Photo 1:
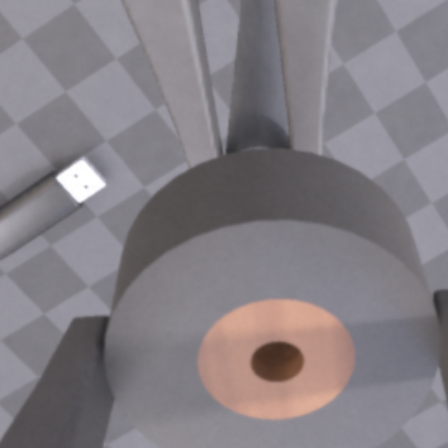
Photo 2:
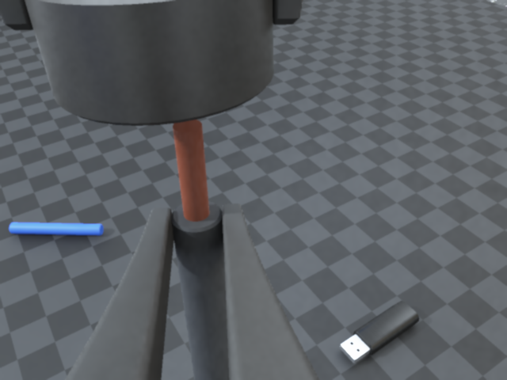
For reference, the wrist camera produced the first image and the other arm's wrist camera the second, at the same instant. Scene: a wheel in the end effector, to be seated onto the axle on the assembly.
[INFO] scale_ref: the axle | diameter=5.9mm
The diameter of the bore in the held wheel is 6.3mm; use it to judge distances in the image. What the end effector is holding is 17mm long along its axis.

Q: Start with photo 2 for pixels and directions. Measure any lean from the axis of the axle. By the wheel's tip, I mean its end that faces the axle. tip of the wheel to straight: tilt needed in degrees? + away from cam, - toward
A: +2°

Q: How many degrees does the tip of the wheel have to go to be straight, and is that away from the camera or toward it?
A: 2°, away from the camera

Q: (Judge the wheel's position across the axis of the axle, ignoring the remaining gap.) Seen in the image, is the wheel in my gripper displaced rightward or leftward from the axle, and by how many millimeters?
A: Leftward, 2.9 mm

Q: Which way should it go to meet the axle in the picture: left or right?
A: Right

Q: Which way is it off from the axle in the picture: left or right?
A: Left

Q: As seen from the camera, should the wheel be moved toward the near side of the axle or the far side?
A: far
